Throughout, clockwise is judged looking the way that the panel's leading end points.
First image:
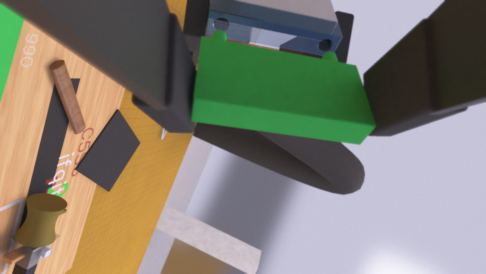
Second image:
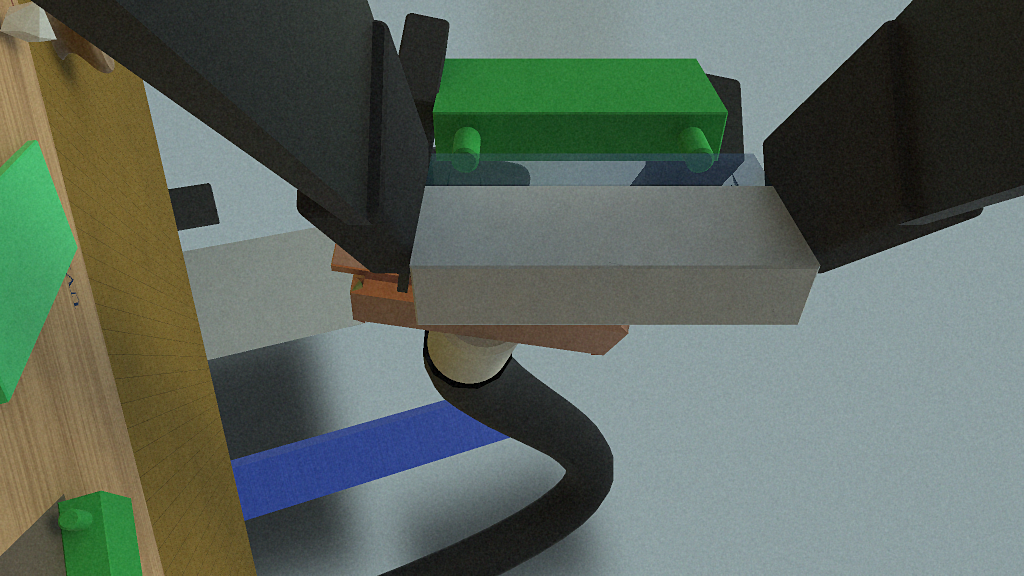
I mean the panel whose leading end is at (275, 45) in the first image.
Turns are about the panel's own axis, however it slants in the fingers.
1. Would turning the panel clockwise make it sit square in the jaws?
No

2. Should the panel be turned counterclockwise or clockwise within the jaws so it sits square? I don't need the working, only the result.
Counterclockwise

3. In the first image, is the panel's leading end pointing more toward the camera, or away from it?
Away
